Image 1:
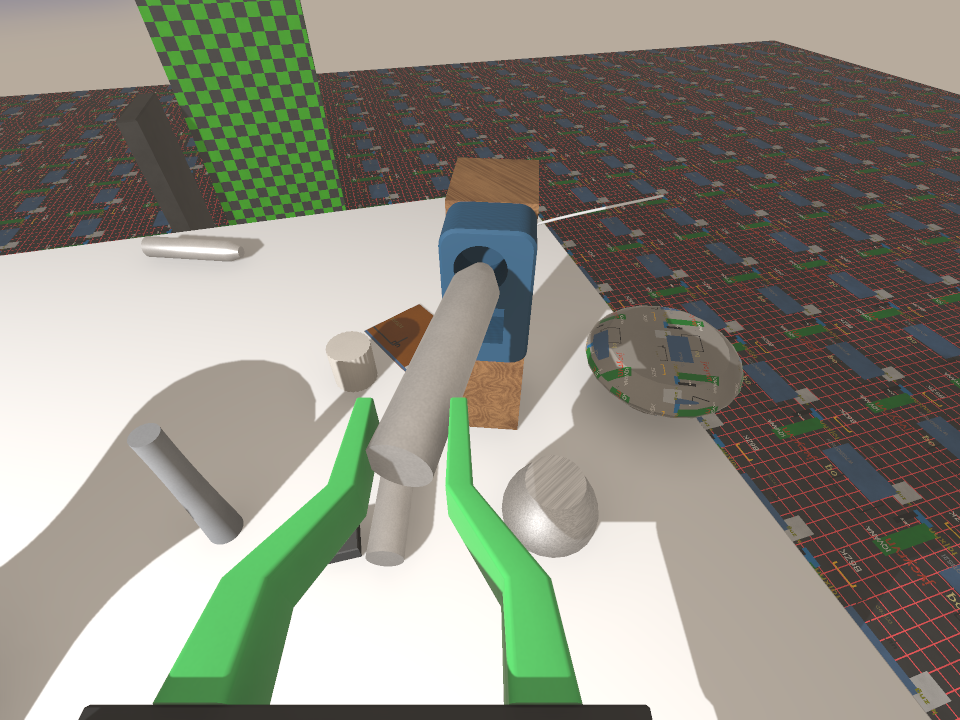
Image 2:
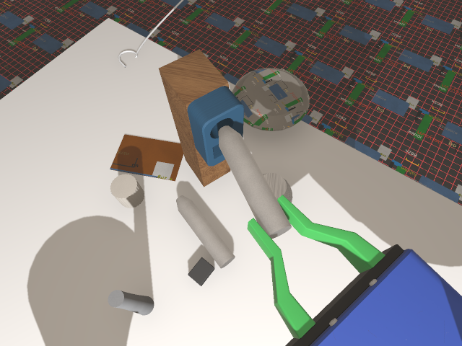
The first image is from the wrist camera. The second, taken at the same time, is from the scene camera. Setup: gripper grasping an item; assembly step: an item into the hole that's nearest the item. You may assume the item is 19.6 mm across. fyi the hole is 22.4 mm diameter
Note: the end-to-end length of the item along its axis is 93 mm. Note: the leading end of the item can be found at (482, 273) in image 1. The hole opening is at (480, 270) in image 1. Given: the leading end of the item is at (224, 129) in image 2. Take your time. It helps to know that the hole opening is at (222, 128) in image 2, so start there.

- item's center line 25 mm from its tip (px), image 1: (465, 311)
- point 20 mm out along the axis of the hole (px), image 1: (475, 300)
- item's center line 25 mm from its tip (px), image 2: (237, 154)
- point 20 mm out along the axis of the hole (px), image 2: (235, 146)
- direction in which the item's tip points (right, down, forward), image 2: [-0.41, -0.81, 0.42]
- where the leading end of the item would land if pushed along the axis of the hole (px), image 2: (222, 128)
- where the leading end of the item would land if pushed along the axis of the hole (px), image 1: (482, 270)
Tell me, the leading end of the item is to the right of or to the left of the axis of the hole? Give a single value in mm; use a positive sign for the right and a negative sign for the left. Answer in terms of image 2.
1
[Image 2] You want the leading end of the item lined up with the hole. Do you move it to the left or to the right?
left
